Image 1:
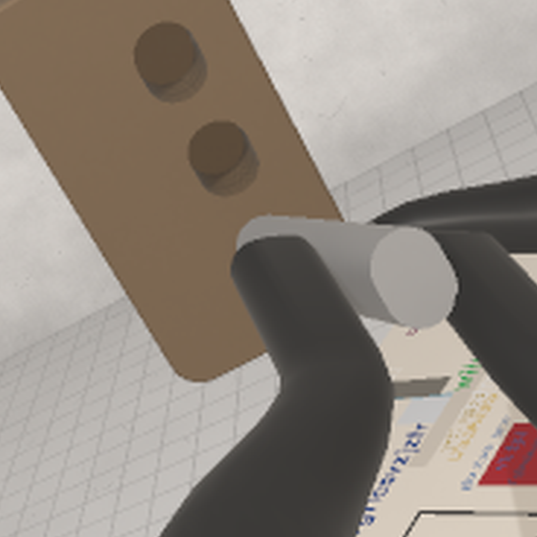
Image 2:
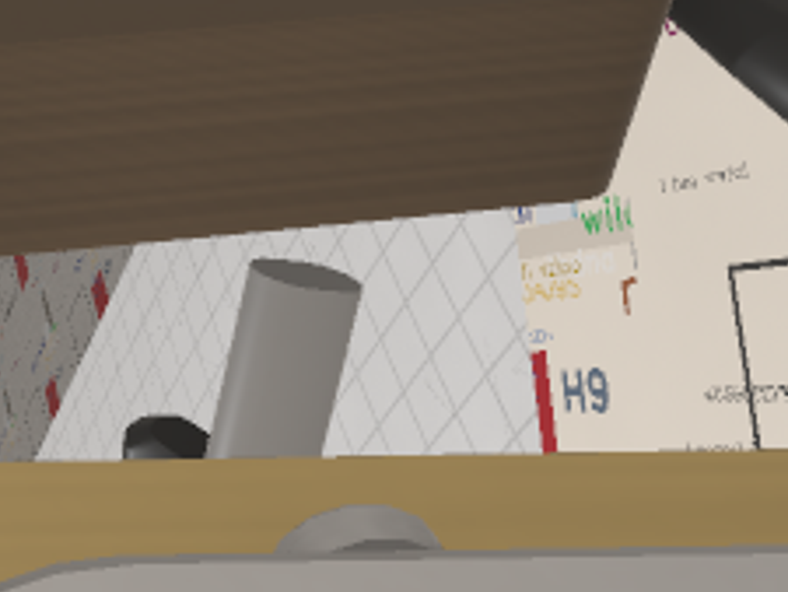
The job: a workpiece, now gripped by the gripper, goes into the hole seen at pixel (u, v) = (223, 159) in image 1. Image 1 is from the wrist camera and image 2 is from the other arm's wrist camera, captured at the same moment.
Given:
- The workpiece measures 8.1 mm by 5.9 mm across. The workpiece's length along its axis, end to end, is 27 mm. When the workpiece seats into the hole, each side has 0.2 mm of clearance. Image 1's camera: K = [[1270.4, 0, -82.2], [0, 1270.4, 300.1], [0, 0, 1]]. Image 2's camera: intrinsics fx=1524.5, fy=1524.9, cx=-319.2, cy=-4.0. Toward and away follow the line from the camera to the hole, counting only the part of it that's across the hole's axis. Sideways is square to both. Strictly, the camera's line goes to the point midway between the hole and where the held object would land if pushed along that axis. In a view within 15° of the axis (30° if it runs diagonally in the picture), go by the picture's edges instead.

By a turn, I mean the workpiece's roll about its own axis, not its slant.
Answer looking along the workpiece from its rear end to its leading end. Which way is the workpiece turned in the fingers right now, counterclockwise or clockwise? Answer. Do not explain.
counterclockwise
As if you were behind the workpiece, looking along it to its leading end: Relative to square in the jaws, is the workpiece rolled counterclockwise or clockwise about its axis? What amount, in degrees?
counterclockwise, 31.2 degrees
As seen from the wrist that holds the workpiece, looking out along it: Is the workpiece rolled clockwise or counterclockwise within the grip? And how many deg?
counterclockwise, 31.2 degrees
